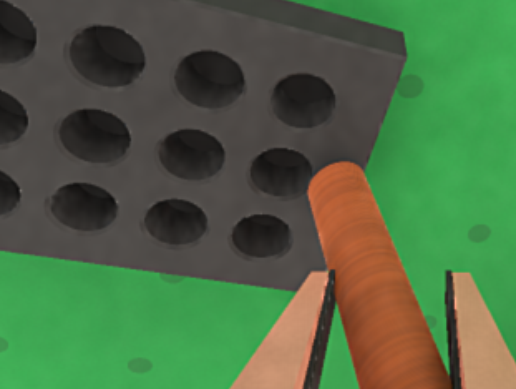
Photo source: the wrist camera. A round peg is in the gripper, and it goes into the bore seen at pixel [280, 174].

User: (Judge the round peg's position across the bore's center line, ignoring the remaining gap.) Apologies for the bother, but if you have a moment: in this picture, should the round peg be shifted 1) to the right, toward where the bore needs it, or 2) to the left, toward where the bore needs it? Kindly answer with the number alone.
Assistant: 2

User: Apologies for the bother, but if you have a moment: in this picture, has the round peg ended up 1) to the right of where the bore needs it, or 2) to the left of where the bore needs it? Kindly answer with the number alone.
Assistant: 1

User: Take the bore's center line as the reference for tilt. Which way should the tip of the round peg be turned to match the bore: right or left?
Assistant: Right

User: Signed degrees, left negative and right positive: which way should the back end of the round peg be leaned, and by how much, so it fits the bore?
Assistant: -17°

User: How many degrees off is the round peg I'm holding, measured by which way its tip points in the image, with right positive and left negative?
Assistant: -17°
